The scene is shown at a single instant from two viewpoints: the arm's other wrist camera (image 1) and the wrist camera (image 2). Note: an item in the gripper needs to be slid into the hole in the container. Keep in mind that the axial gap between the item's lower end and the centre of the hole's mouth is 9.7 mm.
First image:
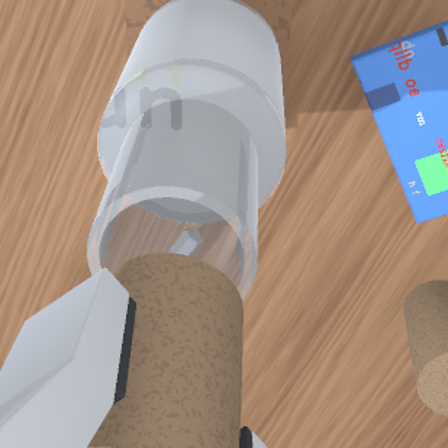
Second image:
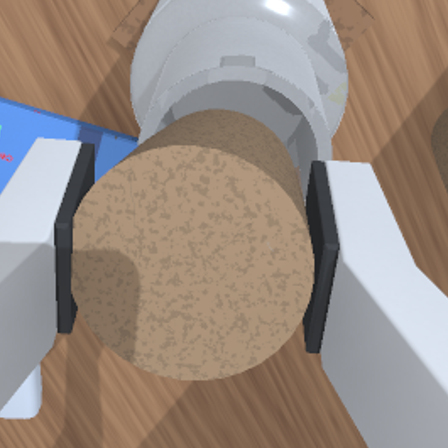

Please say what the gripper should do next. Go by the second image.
Swing the item's tail end 3.9° right and 8.0° farther from the camera, pivoting on its leading end. Shift the item 2.2 mm right. Then slide it straight in.
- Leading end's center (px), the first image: (174, 303)
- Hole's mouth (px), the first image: (171, 259)
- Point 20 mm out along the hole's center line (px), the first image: (156, 340)
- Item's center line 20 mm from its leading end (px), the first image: (151, 409)
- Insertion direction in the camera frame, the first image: [0.08, -0.37, 0.92]
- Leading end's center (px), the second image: (217, 186)
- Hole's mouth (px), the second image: (233, 161)
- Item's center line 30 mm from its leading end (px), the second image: (193, 253)
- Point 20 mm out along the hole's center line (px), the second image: (230, 214)
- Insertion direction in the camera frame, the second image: [0.06, -0.41, 0.91]
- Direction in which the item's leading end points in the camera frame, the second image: [0.12, -0.27, 0.96]
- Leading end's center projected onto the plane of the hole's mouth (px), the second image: (220, 162)
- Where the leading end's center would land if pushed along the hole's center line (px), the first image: (180, 266)
